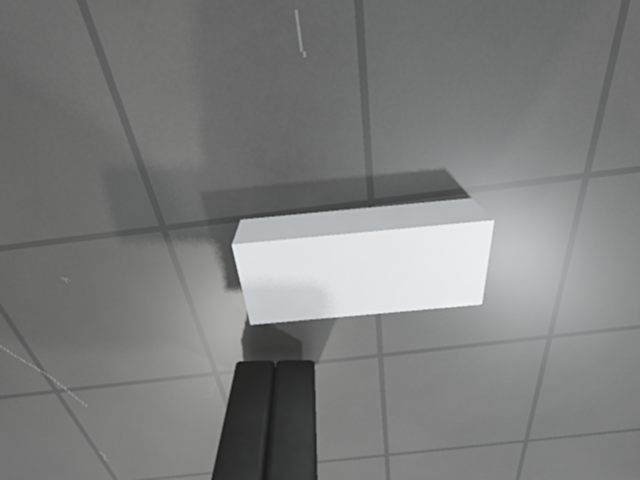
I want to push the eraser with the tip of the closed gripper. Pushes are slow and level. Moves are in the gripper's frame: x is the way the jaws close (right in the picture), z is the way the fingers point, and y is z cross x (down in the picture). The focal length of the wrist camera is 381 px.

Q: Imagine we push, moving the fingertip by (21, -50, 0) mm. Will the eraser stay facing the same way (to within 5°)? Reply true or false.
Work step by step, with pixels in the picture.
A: The push goes from (276, 373) to (353, 227).
In the picture, it goes mostly up.
The center of mass is at (360, 261).
The push's line passes left of the center of mass.
Pushing up, left of the center of mass, turns it clockwise.
Answer: false
